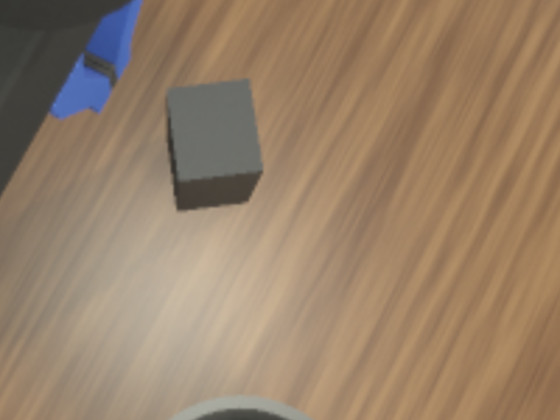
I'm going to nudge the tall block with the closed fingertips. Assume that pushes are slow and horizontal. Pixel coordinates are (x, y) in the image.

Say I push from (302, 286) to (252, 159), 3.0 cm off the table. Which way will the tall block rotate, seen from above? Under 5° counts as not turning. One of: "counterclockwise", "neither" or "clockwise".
counterclockwise

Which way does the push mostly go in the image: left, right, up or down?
up
